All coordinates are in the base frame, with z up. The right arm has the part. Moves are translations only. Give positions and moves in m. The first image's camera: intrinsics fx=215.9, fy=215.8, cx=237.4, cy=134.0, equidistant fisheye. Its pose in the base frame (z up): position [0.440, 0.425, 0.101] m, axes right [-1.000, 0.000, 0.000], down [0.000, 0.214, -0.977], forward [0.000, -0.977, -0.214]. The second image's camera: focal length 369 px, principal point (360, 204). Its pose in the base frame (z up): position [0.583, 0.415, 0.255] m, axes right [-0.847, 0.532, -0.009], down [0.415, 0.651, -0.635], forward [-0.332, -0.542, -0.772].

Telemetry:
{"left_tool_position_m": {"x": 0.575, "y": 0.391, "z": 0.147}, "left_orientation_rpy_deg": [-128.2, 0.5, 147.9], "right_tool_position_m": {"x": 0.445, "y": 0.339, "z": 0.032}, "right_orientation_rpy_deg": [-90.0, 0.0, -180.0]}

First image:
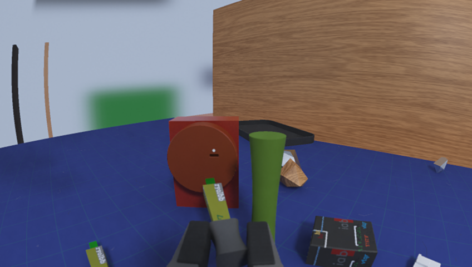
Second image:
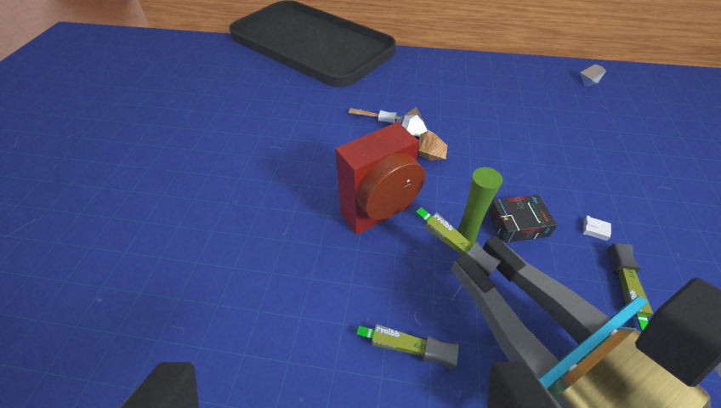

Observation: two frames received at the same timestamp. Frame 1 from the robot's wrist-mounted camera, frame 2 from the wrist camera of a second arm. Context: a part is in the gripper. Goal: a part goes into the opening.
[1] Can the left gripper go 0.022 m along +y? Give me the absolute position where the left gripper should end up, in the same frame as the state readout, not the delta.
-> {"x": 0.575, "y": 0.413, "z": 0.147}
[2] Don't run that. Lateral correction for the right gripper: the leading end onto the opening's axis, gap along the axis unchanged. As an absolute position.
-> {"x": 0.443, "y": 0.339, "z": 0.043}
